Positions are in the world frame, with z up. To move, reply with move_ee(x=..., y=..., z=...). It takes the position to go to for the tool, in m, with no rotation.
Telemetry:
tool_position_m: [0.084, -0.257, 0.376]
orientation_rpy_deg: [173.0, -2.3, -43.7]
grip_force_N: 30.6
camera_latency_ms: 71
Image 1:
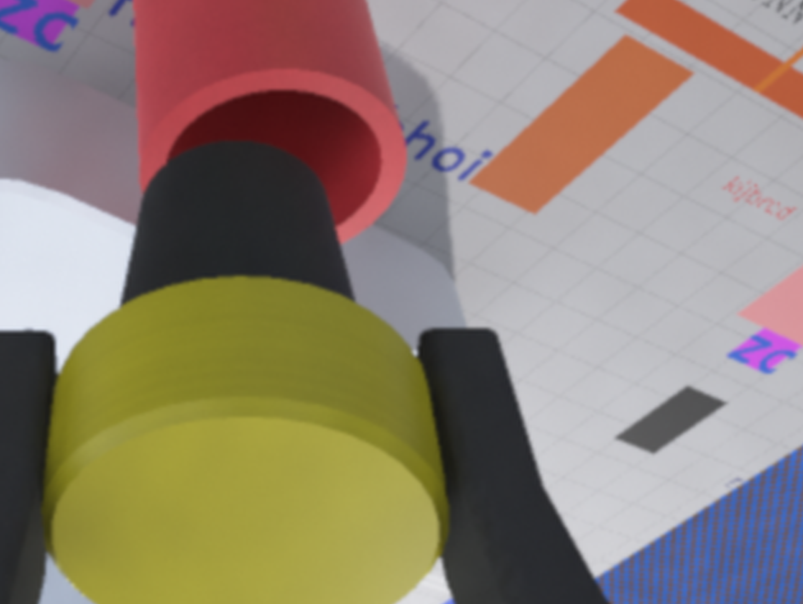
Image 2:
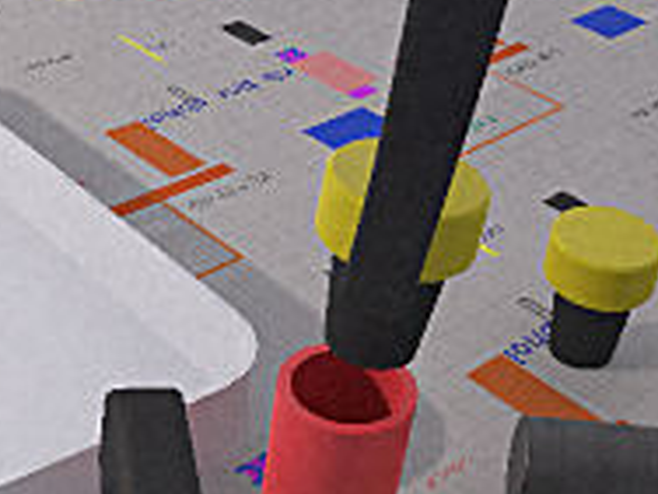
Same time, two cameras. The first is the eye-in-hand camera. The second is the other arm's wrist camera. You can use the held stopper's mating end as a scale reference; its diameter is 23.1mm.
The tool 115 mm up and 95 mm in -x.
move_ee(x=-0.011, y=-0.257, z=0.491)

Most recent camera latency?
71 ms
